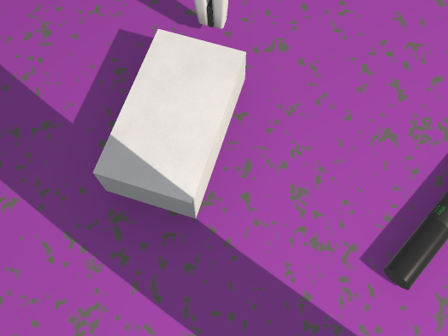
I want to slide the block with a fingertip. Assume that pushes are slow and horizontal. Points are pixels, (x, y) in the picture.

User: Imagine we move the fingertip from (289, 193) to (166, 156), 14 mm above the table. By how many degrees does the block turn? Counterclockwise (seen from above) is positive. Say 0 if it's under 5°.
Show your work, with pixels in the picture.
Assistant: In the picture, it goes mostly left.
The center of mass is at (176, 121).
The push's line passes below the center of mass.
Pushing left, below the center of mass, turns it clockwise.
Answer: -29
